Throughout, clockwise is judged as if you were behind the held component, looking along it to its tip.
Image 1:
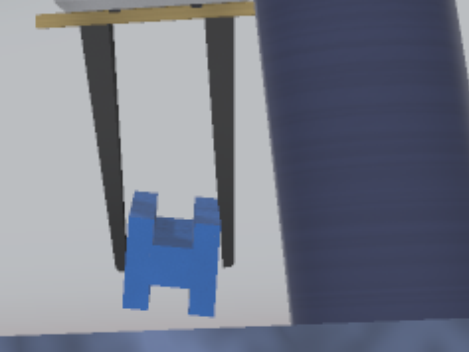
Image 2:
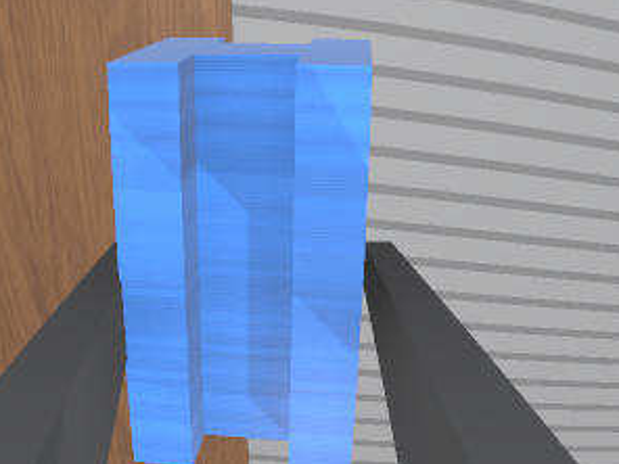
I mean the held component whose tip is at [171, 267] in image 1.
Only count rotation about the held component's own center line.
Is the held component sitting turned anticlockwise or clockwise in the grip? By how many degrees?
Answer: Anticlockwise, 8°
